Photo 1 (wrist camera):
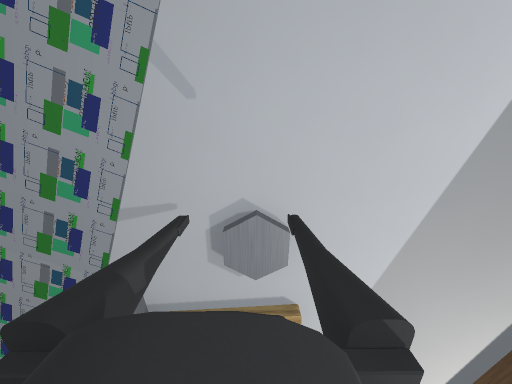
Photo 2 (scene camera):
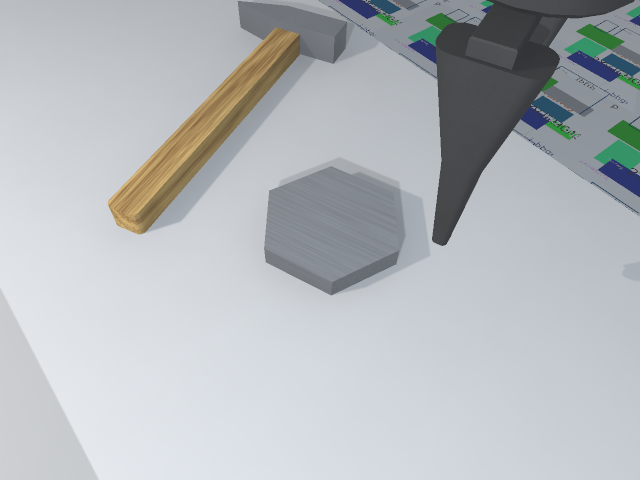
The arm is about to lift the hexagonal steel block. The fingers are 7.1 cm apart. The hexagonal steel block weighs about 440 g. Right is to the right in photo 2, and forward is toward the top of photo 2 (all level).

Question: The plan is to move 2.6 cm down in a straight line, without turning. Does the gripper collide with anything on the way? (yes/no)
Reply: no
